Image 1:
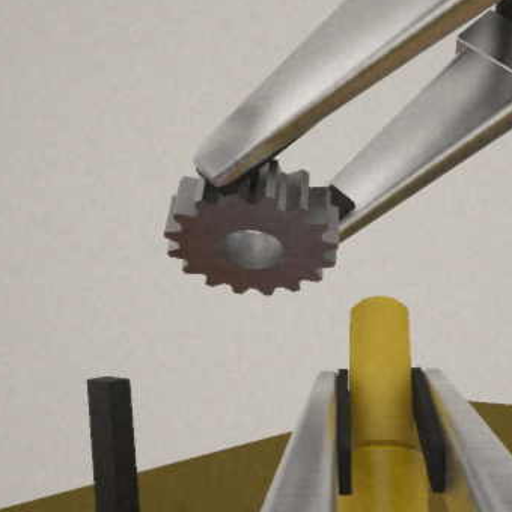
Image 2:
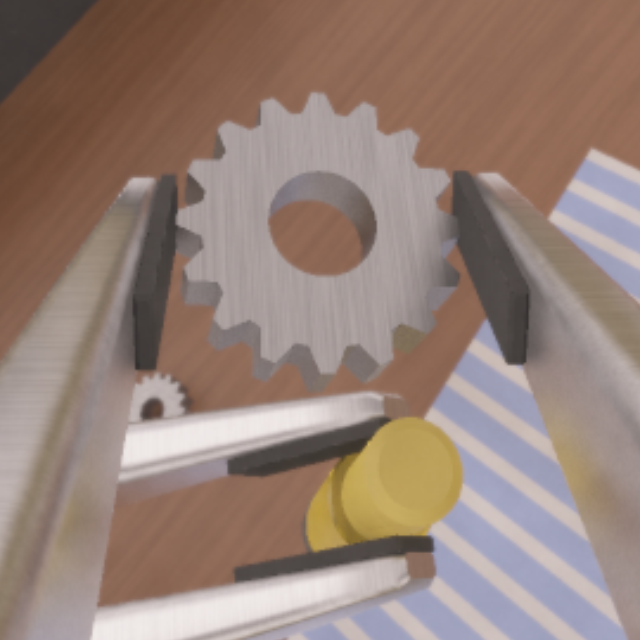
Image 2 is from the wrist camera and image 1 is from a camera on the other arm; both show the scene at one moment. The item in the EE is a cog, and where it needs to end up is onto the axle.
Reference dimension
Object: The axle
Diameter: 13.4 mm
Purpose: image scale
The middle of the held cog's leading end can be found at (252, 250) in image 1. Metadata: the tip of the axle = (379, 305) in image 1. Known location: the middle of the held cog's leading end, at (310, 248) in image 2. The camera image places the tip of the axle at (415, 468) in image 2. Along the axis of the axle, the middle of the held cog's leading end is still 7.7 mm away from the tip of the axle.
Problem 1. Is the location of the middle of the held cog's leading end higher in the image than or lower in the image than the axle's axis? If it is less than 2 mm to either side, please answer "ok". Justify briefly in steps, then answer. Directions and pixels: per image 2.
Leading end at (310, 248), axle at (415, 468)
Gap along the axis ≈ 7.7 mm
Pushed straight on, it lands at (307, 265)
Its miss has a component of 201.8 px toward the top of the picture
Scale that way ≈ 7.45 px/mm
Offset = 201.8 / 7.45 = 27.1 mm
So: Higher
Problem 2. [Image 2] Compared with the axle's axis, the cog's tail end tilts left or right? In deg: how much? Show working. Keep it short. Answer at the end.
Leading end at (310, 248)
10 mm back along its center line: (322, 223)
If it were straight, that would be at (316, 224)
The difference has a component of 5.9 px right
At about 7.58 px/mm, that's 5.9 / 7.58 = 0.8 mm
Its tail end leans asin(0.8 / 10) = 5° that way, so its leading end points left
So: 5 degrees right
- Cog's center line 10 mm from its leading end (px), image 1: (256, 215)
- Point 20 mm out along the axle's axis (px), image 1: (377, 232)
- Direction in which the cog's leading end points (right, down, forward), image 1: [-0.01, 0.80, -0.59]
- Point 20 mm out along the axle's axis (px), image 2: (443, 445)
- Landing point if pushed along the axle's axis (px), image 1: (248, 281)
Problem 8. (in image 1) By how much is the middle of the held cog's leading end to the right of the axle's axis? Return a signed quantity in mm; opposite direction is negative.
-29.0
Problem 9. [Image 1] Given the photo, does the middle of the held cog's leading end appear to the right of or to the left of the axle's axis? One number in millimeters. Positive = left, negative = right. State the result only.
29.0
